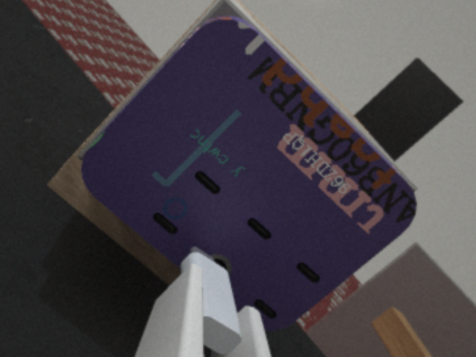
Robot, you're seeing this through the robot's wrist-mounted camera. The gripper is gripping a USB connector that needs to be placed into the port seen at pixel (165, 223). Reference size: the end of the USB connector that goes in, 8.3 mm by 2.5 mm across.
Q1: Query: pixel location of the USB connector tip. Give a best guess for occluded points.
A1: x=202, y=255

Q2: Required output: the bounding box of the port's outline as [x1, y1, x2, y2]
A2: [152, 212, 177, 234]

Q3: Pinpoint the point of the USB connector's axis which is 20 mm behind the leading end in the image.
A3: x=209, y=300

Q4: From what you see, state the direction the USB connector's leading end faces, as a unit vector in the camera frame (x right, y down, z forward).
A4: [-0.11, -0.39, 0.91]

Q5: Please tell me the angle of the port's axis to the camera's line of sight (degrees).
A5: 27

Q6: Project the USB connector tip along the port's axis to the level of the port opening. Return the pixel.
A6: x=202, y=249

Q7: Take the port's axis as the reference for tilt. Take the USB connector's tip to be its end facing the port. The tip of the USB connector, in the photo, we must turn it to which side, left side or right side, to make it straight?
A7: right

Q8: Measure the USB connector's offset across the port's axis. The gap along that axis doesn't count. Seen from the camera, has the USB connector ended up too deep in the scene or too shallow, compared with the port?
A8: Too deep

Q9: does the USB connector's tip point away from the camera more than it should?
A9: no

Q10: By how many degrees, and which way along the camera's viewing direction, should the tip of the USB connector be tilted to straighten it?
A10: 3° away from the camera
